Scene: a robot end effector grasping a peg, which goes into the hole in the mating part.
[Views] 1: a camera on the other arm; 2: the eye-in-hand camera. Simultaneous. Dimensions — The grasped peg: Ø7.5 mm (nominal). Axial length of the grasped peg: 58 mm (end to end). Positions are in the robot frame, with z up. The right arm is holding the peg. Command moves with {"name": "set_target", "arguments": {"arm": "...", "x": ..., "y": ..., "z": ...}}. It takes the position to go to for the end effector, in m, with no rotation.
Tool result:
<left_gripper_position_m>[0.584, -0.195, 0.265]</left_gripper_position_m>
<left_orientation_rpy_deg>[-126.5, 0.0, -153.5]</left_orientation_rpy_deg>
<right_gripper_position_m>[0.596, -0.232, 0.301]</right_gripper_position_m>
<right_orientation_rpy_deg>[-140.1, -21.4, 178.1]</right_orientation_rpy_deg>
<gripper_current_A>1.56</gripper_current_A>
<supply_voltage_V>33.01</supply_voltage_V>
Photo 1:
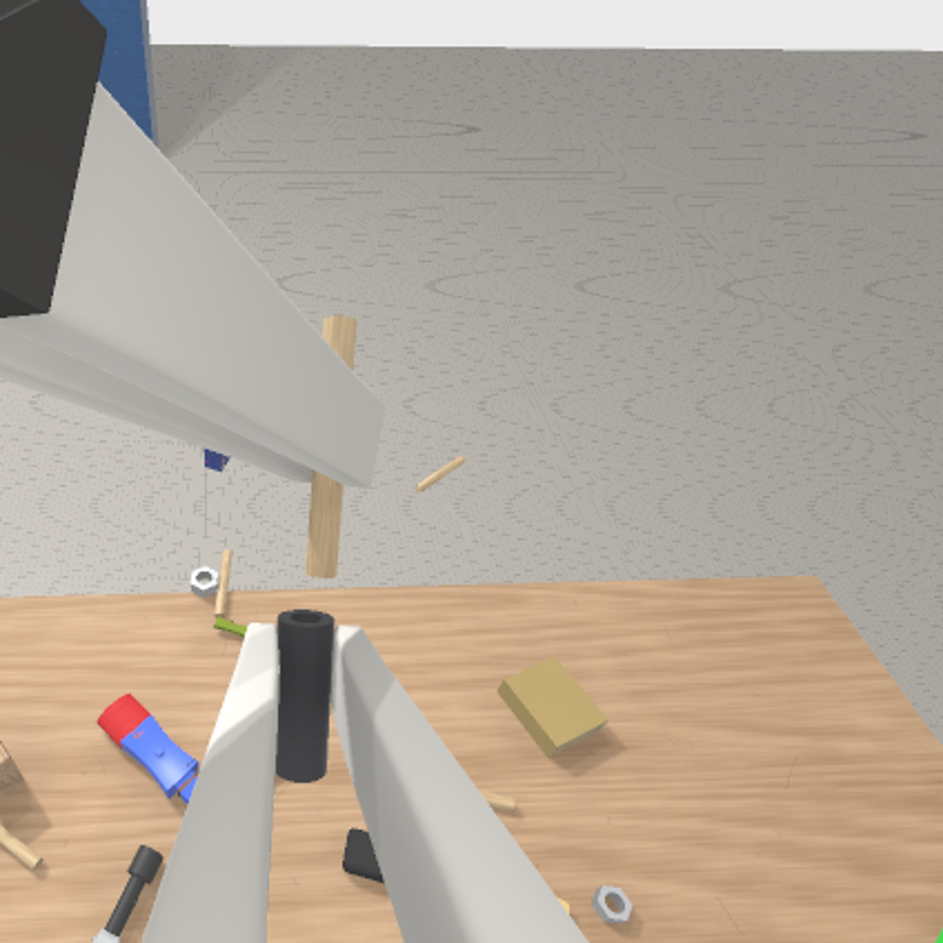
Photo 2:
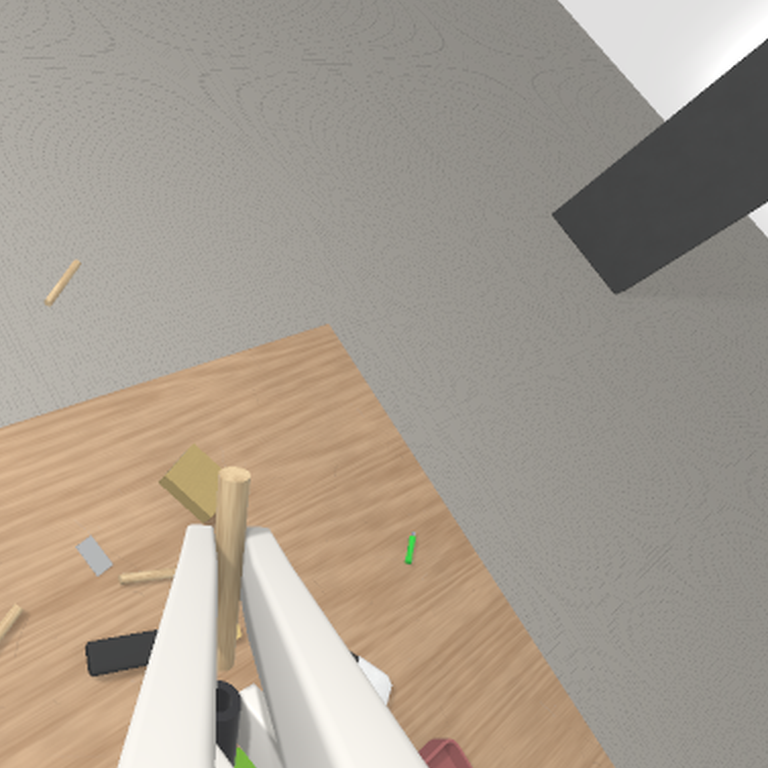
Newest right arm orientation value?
[-140.1, -21.4, 178.1]
